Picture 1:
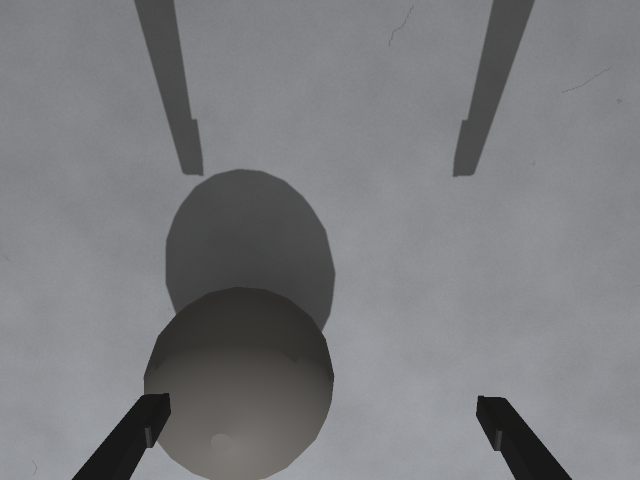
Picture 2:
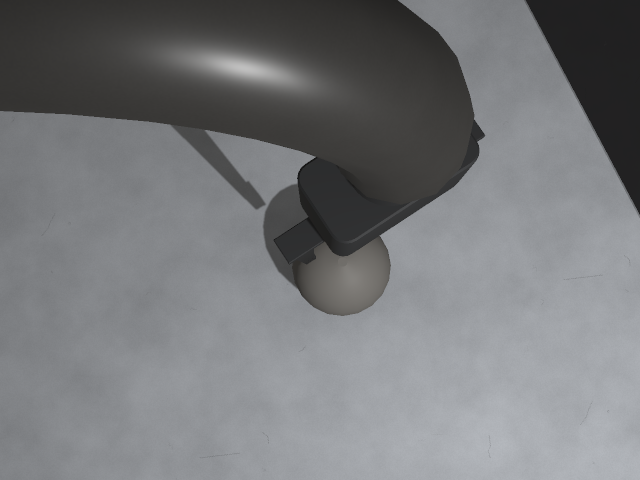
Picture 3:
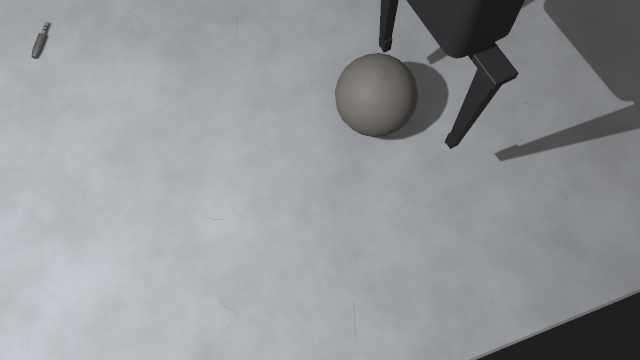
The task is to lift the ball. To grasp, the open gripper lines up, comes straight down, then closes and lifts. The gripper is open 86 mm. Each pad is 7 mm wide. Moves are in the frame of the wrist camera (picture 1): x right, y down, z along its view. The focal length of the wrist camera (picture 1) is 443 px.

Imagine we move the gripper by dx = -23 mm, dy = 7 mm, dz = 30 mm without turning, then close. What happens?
It's held firmly, and lifts cleanly.

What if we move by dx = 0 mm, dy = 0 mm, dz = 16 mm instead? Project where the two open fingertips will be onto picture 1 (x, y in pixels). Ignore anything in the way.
(187, 384) and (458, 386)

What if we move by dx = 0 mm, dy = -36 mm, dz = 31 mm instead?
(199, 267) and (445, 268)

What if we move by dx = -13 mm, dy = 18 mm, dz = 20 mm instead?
(150, 436) and (414, 439)

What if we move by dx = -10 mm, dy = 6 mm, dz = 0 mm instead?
(136, 422) and (442, 424)
